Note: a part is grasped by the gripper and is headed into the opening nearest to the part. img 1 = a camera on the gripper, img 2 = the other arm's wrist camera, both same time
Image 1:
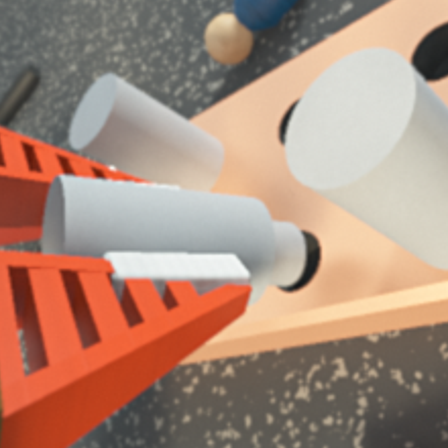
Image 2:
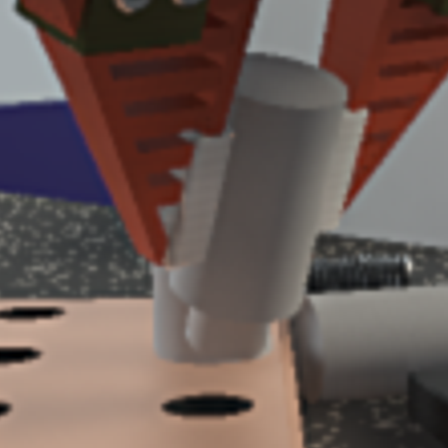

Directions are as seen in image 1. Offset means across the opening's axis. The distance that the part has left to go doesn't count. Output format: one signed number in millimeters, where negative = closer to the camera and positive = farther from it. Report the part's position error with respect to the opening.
-5.4
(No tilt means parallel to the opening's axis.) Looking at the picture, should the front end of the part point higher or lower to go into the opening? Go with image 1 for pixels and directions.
lower
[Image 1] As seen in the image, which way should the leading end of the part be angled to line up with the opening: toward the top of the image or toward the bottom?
bottom
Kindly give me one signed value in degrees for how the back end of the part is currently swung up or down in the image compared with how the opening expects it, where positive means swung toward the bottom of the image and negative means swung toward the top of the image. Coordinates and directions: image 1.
+19°
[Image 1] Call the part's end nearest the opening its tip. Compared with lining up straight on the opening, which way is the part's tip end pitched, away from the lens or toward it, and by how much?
Toward the lens, 9°
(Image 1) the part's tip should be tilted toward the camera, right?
no
